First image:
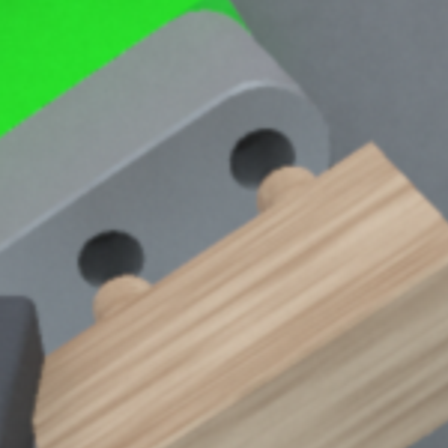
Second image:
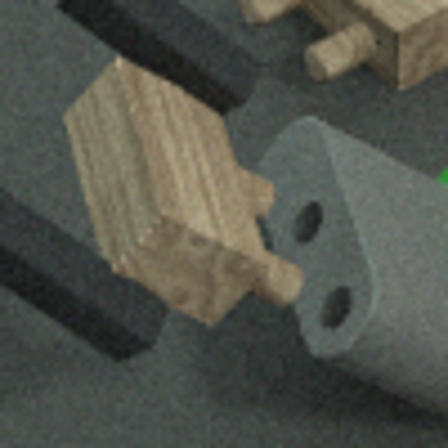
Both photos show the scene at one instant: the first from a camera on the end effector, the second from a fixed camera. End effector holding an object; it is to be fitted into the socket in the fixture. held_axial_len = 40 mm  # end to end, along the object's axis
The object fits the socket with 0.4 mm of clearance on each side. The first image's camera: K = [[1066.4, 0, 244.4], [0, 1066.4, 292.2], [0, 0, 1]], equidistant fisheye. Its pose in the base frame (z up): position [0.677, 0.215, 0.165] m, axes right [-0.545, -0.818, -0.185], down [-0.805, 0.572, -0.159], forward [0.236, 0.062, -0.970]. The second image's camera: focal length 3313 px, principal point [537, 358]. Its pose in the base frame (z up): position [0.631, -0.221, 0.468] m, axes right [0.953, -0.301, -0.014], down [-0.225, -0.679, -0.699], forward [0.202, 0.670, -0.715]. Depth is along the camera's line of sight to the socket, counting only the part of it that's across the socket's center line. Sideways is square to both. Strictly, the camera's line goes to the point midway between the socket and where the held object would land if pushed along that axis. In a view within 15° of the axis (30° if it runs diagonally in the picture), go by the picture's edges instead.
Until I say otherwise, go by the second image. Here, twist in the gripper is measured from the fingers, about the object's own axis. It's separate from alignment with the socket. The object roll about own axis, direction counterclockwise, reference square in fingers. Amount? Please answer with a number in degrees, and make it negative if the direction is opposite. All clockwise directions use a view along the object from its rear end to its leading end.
29
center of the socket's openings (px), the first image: [186, 210]
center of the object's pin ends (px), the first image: [205, 250]
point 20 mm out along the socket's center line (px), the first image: [220, 282]
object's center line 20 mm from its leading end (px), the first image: [245, 333]
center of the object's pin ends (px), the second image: [276, 244]
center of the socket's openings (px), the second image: [321, 264]
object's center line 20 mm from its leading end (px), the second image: [194, 204]
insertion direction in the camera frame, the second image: [0.70, 0.34, 0.63]
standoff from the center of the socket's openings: 11.3 mm
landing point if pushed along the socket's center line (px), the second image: [320, 265]
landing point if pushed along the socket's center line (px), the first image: [187, 211]
